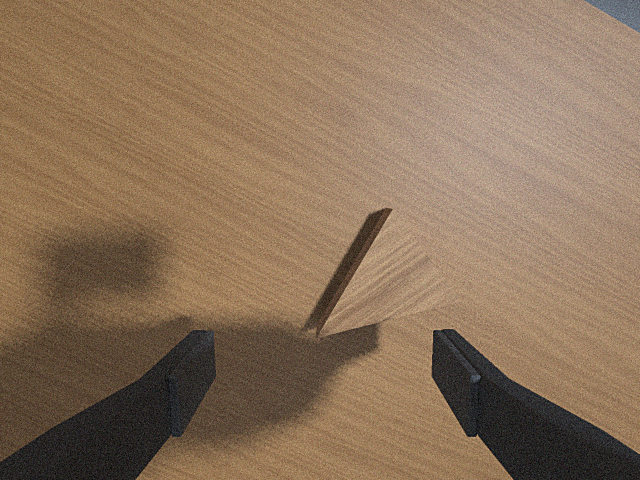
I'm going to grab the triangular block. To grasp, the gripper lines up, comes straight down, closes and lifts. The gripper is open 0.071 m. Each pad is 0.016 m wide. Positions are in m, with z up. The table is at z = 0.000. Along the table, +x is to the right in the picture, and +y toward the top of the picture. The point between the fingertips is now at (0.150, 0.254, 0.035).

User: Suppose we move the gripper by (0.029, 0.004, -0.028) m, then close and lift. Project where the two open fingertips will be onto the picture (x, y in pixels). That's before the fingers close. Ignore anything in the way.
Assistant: (307, 312) and (481, 312)

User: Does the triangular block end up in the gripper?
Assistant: Yes

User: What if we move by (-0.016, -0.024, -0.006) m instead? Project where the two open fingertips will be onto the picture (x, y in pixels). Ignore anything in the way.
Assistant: (178, 407) and (377, 407)
